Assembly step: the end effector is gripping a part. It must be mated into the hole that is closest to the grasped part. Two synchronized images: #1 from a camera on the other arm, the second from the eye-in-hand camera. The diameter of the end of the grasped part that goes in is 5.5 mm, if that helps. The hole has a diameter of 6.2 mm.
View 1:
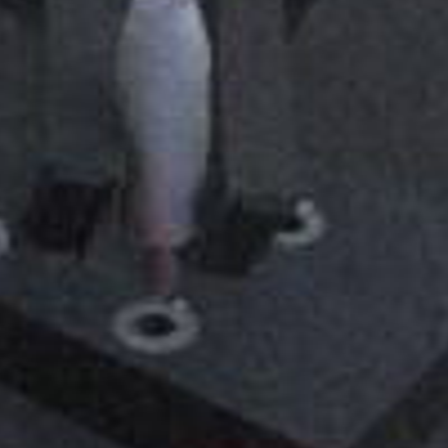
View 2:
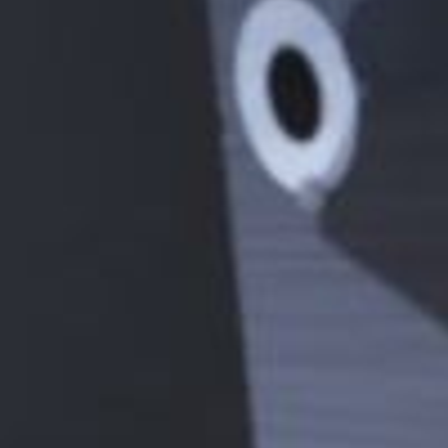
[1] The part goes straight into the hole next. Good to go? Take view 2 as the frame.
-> Yes. It's lined up and straight, so push it straight in.
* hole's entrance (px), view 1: (154, 325)
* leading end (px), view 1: (160, 289)
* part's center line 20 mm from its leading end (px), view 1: (162, 163)
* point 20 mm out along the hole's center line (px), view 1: (159, 203)
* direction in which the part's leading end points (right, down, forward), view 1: [0.04, 0.87, 0.49]
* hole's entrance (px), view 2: (294, 93)
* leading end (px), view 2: (209, 117)
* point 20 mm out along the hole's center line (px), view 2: (6, 150)
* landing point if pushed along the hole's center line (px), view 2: (292, 100)
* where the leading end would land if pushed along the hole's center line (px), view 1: (158, 325)
